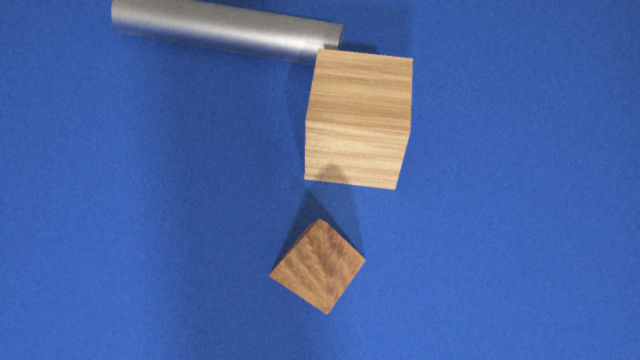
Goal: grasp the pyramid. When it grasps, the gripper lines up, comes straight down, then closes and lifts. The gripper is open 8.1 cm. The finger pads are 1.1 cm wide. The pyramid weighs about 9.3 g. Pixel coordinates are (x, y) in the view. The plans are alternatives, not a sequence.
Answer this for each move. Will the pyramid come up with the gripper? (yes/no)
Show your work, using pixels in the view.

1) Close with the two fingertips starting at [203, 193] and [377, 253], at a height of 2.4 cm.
Way in: clear.
The fingers overlap it by 1.6 cm from their tips.
Width at the pads: 1.4 cm
Once gripped, the pads press on it about 20° from head-on.
Weight: about 9.3 g
Center of mass: [318, 256], 0.4 cm horizontally from the middle of where it's gripped
The pads can hold that.
Answer: yes

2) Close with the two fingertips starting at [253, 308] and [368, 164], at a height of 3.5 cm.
Way in: clear.
The fingers overlap it by 0.5 cm from their tips.
Width at the pads: 0.5 cm
Once gripped, the pads press on it about 20° from head-on.
Weight: about 9.3 g
Center of mass: [318, 256], 0.0 cm horizontally from the middle of where it's gripped
The pads can hold that.
Answer: yes
